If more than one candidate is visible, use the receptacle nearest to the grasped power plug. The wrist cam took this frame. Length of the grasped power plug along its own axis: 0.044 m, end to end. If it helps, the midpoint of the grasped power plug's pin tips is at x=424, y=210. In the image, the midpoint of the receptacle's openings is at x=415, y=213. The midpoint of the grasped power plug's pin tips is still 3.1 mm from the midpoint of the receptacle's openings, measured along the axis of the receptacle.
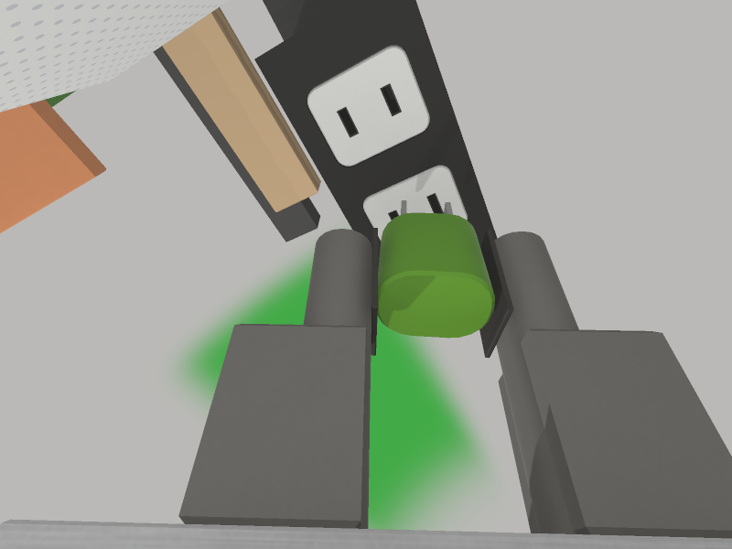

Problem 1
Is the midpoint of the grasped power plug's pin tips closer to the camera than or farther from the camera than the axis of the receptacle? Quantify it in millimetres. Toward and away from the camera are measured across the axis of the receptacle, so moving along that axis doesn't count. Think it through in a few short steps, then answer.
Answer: Tip at x=424, y=210, receptacle at x=415, y=213
Gap along the axis ≈ 3.1 mm
Pushed straight in, it lands at x=423, y=206
Its miss has a component of 5.6 px closer to the camera
Scale that way ≈ 2.95 px/mm
Offset = 5.6 / 2.95 = 1.9 mm
=> closer, 1.9 mm
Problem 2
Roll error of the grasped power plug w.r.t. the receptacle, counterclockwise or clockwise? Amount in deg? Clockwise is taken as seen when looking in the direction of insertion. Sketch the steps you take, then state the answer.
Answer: Across its tip, its midline runs from x=400, y=209 to x=448, y=211
Matched to the receptacle, that would run from x=402, y=219 to x=447, y=201
So it's rolled about 26° clockwise
=> clockwise, 26°
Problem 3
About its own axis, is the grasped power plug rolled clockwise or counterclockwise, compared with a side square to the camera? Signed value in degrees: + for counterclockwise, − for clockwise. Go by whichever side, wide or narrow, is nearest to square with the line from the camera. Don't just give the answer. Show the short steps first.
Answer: Across its tip, its midline runs from x=400, y=209 to x=448, y=211
Square to the camera, that would run from x=401, y=213 to x=449, y=207
So it's rolled about 10° clockwise
=> -10
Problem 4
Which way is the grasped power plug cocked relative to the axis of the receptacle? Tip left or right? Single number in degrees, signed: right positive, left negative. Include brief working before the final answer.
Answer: Tip at x=424, y=210
30 mm back along its center line: x=430, y=268
If it were straight, that would be at x=437, y=266
The difference has a component of 7.8 px left
At about 4.32 px/mm, that's 7.8 / 4.32 = 1.8 mm
Its back end leans asin(1.8 / 30) = 3° that way, so its tip points right
=> 3
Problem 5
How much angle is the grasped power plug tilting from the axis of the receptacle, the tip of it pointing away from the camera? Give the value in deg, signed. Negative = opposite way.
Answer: 0
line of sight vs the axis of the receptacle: 27°
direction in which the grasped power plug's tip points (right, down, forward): [0.08, -0.59, 0.80]
